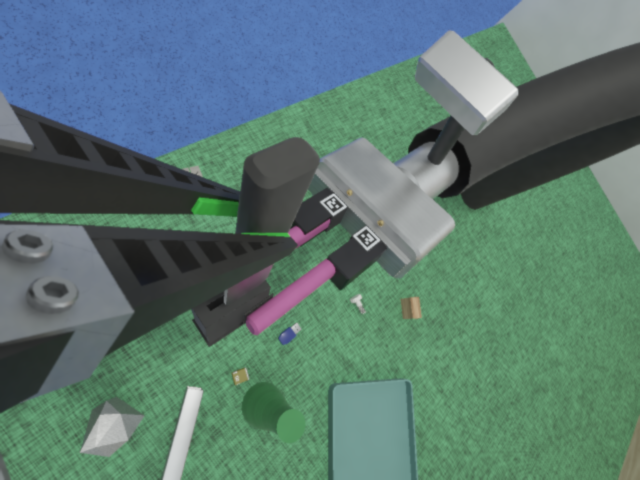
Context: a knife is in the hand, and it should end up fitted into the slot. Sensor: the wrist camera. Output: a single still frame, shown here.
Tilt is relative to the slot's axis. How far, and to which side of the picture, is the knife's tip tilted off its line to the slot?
3° to the left
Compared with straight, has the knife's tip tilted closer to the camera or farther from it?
Farther from the camera.
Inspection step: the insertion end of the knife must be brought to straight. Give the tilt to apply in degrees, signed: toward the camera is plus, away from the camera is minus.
5°
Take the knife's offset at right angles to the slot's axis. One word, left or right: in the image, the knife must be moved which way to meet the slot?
left
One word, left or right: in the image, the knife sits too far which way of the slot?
right
